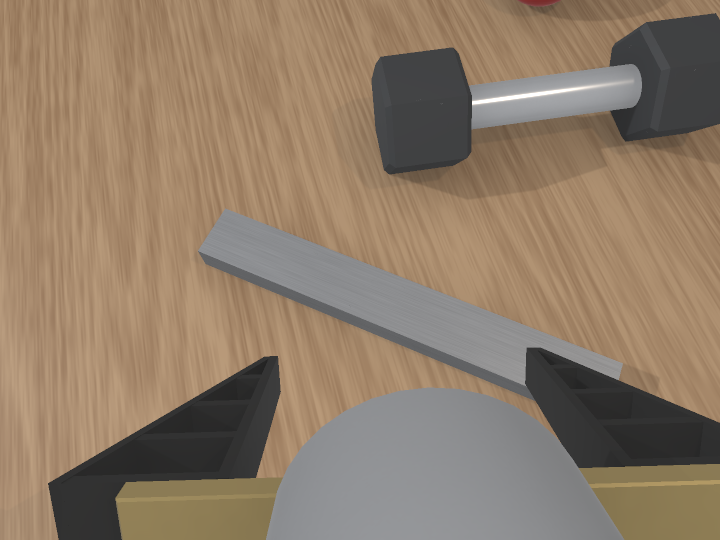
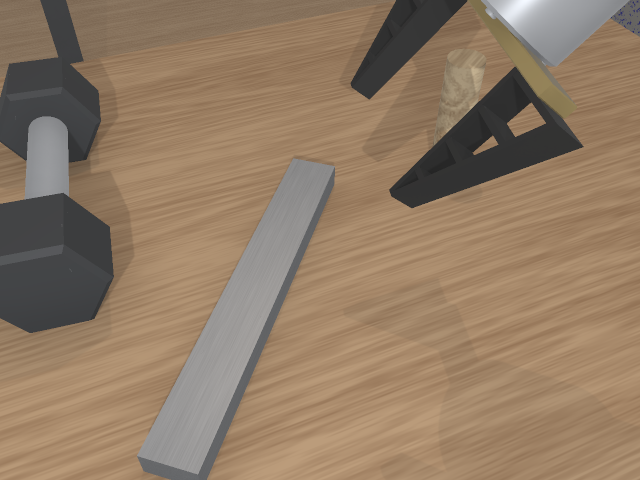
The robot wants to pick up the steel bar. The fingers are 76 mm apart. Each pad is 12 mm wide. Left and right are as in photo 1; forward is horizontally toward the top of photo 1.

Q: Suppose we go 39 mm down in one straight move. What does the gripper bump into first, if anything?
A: Nothing
